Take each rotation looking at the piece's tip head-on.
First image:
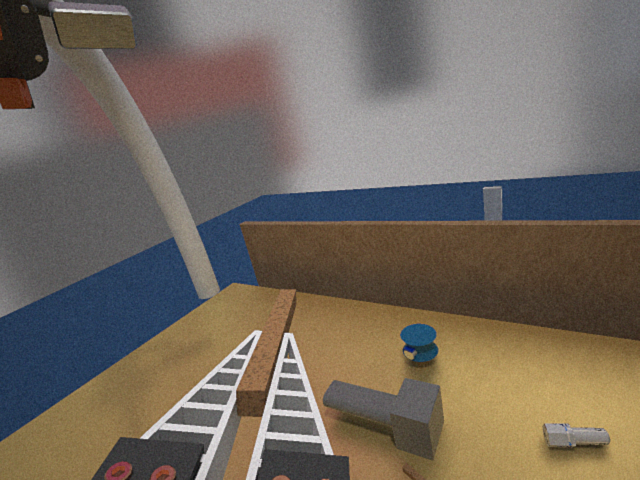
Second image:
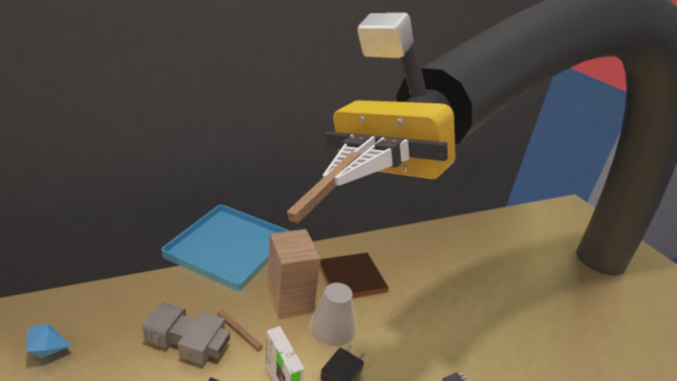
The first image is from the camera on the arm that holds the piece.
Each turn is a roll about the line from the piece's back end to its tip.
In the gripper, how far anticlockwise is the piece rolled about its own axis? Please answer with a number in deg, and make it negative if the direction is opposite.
-5
